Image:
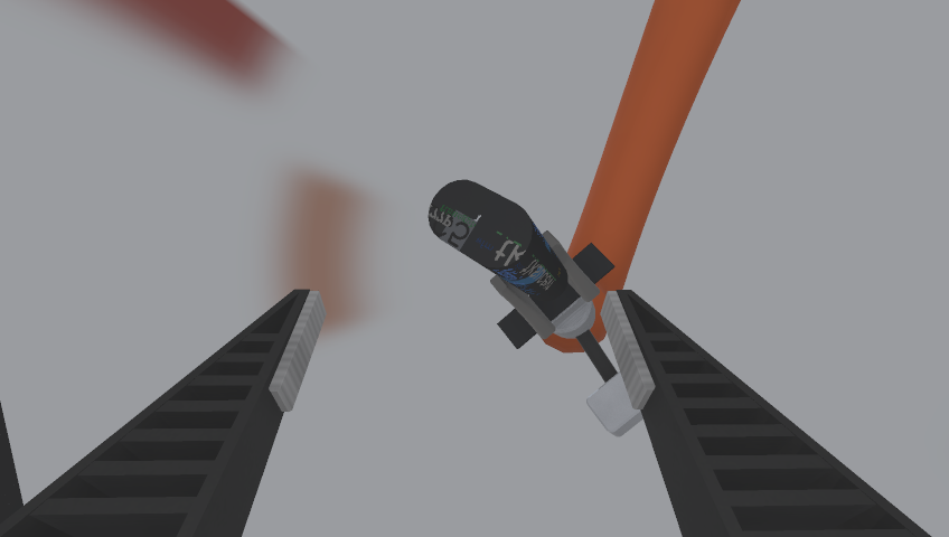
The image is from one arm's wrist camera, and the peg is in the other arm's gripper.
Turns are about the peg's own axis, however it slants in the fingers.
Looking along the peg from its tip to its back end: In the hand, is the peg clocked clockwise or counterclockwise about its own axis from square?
Counterclockwise
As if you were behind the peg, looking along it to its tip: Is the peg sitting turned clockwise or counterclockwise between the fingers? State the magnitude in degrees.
Clockwise, 17 degrees
